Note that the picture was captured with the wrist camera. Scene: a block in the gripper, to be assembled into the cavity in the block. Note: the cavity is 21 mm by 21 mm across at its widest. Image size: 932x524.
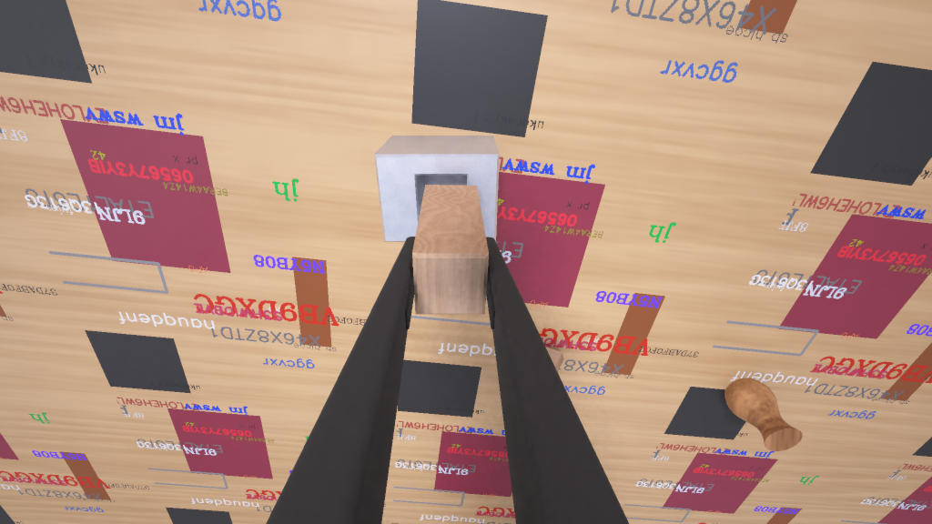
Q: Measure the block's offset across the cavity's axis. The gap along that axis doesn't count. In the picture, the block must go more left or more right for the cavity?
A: More left
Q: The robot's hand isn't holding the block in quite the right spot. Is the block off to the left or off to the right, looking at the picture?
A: It's off to the right.
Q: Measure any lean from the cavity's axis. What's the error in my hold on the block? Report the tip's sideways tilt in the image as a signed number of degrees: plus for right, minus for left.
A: -2.3°
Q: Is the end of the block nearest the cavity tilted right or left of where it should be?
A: left
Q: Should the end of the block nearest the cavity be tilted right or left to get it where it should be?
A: right
